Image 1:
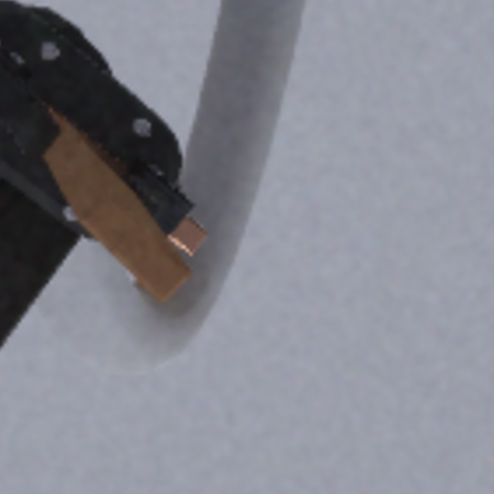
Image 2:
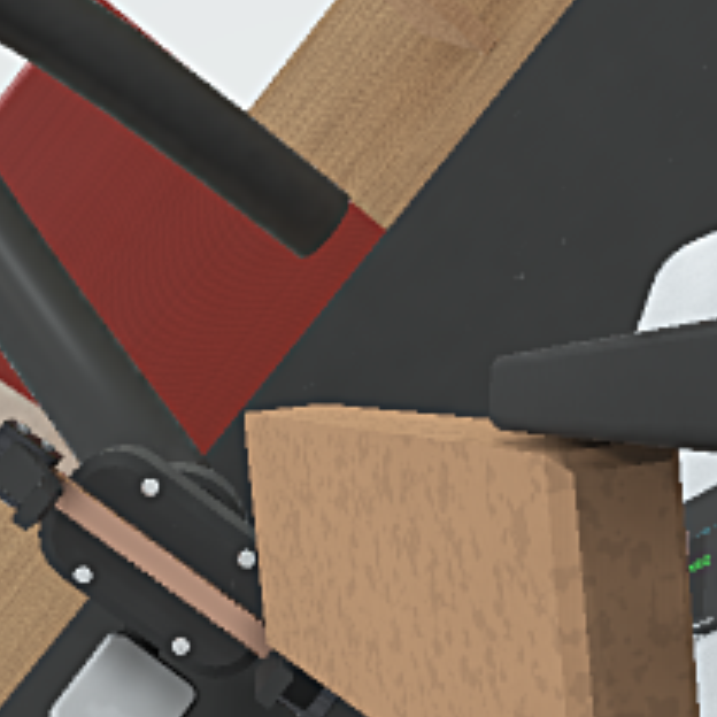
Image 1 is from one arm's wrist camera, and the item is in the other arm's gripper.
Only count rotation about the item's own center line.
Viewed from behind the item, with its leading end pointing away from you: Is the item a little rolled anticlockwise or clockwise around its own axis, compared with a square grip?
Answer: Anticlockwise
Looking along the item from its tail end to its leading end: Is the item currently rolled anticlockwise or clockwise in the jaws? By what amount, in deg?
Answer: Anticlockwise, 7°
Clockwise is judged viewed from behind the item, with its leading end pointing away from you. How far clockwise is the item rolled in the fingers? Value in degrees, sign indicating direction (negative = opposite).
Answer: -7
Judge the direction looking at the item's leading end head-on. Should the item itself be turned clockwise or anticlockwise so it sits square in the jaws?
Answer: Anticlockwise
